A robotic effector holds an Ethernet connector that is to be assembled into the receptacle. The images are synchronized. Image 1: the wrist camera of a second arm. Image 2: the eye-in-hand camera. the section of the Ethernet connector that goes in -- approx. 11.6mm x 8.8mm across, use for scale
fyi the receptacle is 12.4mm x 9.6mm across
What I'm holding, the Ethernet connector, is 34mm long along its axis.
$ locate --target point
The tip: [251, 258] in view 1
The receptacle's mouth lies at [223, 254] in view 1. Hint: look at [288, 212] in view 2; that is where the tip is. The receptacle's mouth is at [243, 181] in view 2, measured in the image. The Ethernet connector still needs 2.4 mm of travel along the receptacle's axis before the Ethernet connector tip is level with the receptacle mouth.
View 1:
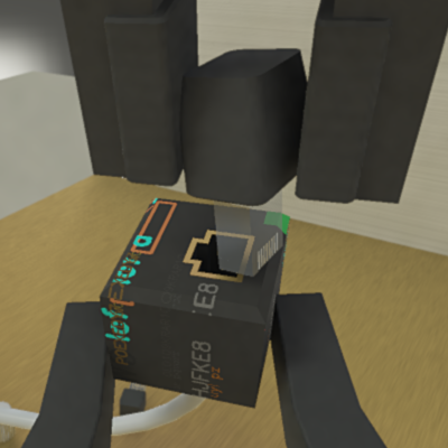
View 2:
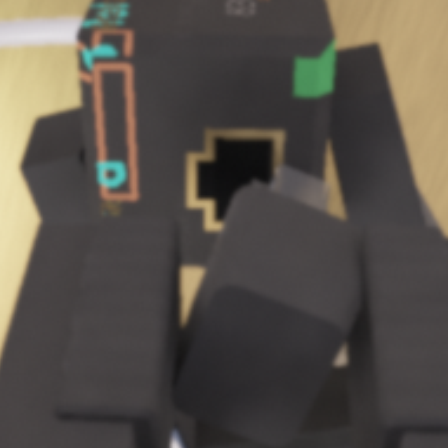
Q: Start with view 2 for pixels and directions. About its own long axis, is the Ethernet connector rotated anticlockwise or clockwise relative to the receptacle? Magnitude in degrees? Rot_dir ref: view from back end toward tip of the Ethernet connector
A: 18° clockwise
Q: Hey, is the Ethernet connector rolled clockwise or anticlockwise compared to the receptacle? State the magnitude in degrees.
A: 18° clockwise
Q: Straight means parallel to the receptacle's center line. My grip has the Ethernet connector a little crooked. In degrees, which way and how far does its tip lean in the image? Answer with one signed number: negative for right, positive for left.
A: -7°
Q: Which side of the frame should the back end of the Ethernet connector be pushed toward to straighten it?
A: Right
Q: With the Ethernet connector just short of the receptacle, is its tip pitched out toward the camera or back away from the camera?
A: Back away from the camera
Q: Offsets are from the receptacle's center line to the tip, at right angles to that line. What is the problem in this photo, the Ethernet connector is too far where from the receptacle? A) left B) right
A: B
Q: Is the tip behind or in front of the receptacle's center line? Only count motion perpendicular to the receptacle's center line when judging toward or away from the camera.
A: Behind
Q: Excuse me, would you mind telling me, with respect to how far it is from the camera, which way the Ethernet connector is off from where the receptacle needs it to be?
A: Too far from the camera
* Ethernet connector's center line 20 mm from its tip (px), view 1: [246, 151]
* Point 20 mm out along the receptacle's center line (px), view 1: [228, 159]
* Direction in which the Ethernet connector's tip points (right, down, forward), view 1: [0.15, 0.81, 0.56]
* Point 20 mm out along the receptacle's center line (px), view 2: [242, 276]
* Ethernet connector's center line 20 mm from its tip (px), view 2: [270, 294]
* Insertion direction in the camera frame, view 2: [0.04, -0.64, 0.77]
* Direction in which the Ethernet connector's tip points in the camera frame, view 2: [0.17, -0.55, 0.82]
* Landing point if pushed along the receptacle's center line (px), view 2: [287, 202]
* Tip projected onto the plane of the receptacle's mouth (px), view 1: [250, 268]
